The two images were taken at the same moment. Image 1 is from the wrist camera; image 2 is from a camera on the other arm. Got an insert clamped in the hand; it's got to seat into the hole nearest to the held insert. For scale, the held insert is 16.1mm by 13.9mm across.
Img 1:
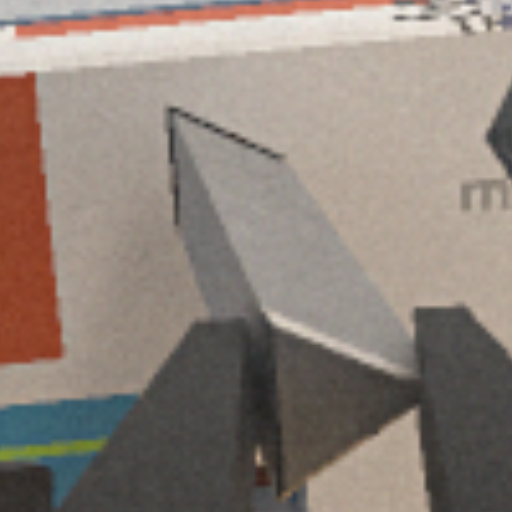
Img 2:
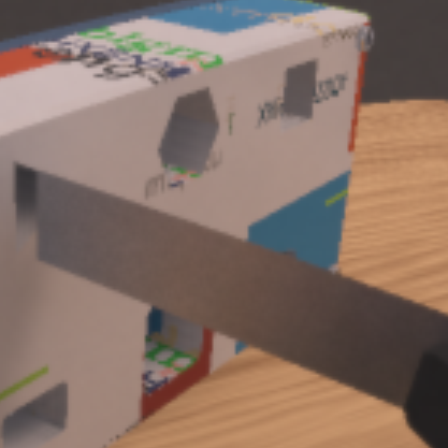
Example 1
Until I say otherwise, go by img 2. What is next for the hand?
It's lined up and straight, so slide it straight in.
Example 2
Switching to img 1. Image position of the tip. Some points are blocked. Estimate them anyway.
(214,172)
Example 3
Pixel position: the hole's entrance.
(209,166)
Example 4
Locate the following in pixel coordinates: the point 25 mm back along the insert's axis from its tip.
(239,222)
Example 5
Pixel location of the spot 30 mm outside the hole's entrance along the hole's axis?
(238,224)
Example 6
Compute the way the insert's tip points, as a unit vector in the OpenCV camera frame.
[-0.17, -0.18, 0.97]
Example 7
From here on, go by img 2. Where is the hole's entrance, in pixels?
(35,200)
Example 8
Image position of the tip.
(52,206)
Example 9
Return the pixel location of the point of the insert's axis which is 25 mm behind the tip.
(174,250)
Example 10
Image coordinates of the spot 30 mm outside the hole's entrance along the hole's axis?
(180,252)
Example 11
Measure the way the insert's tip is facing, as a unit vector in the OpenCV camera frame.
[-0.77, -0.34, 0.53]
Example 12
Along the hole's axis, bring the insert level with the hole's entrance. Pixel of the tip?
(35,200)
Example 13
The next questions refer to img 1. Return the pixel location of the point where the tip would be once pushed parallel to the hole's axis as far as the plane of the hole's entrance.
(211,165)
